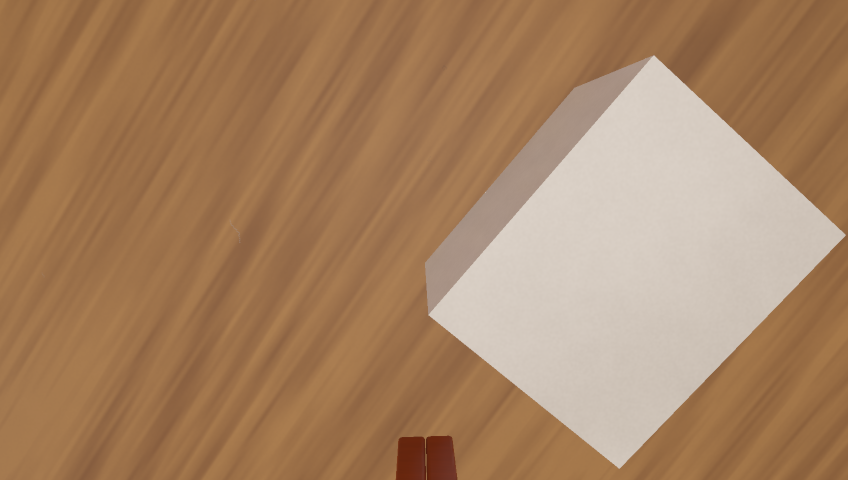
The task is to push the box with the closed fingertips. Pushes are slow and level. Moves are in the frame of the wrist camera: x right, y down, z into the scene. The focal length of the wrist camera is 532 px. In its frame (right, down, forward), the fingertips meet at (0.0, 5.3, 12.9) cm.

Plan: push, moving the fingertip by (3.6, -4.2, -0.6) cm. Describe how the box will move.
It slides along with almost no turn.
